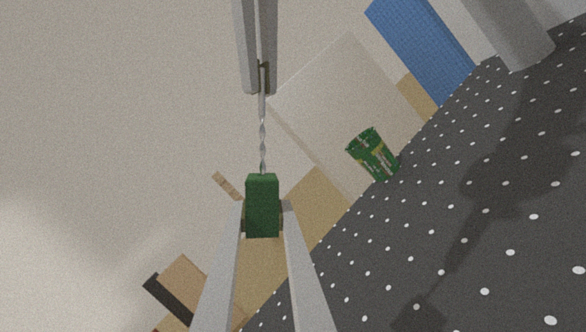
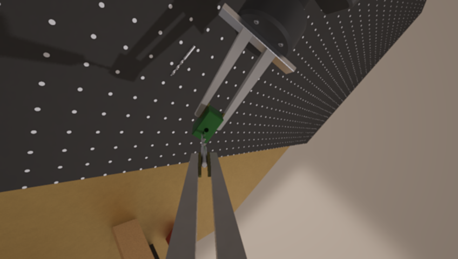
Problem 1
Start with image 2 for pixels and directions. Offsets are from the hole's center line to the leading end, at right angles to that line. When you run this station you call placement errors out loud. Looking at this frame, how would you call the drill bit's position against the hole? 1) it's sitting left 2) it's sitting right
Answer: 1
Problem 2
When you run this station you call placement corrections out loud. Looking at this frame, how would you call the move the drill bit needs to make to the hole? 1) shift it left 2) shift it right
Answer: 2
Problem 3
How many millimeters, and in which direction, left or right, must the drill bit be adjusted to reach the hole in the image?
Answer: 3.1 mm, right
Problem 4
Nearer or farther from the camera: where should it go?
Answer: nearer
